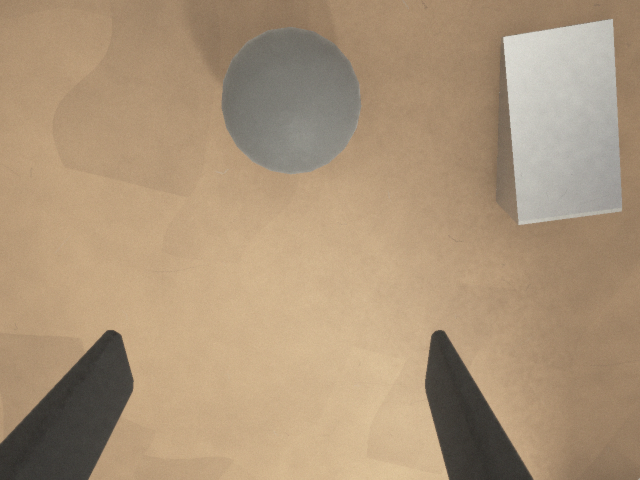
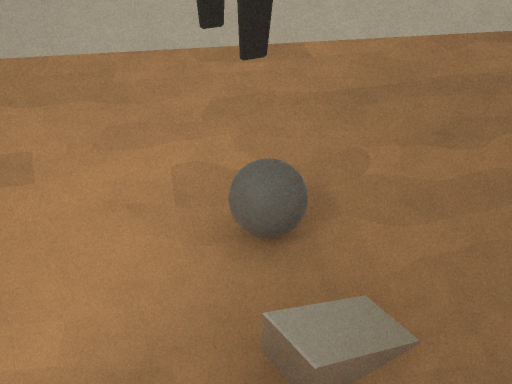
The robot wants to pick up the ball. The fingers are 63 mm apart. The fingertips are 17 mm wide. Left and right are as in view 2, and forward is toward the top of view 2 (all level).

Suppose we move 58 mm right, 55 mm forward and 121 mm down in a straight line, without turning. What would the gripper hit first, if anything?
Nothing
